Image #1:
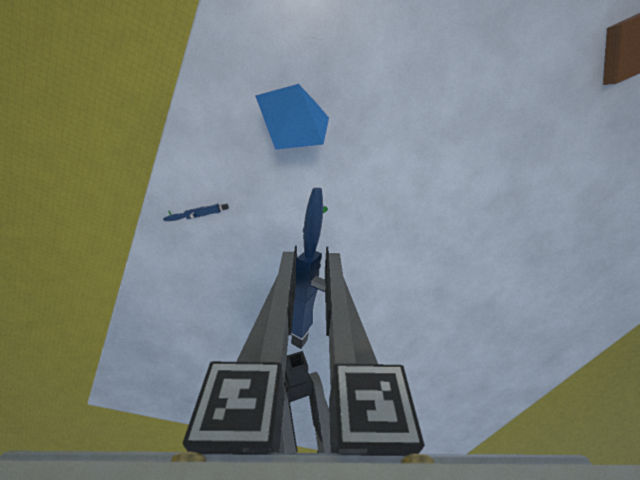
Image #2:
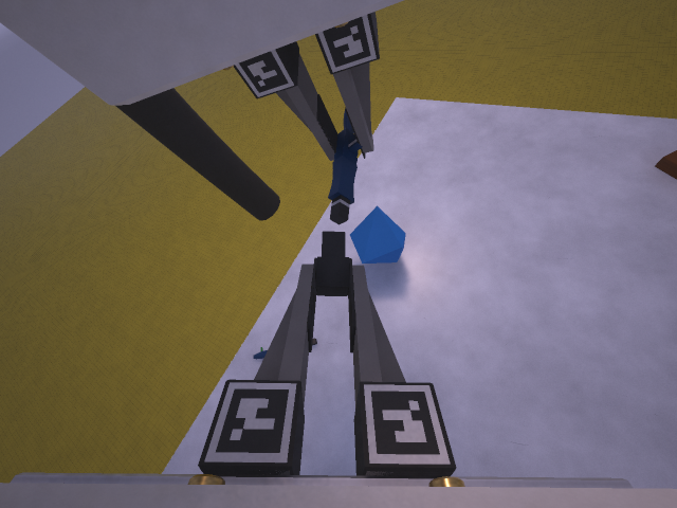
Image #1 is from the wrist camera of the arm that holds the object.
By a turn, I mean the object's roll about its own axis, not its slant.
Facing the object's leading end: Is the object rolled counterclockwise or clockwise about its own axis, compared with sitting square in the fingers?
Counterclockwise
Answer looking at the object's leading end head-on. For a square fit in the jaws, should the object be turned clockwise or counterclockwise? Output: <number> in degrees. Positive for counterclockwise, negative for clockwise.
-29
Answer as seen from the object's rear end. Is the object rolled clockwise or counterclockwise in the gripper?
Clockwise
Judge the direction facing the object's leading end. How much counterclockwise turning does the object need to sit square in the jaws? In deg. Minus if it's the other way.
-29
